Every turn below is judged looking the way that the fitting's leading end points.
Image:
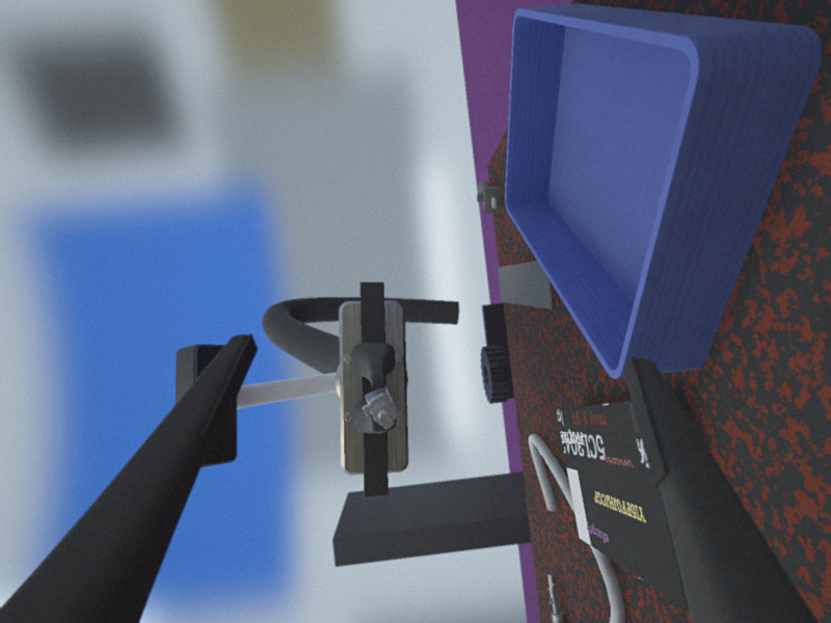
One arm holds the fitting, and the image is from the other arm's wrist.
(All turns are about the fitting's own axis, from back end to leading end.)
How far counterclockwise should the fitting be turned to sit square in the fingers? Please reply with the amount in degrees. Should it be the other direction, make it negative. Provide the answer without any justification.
26
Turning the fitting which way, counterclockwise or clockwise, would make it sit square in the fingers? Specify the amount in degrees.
26° counterclockwise
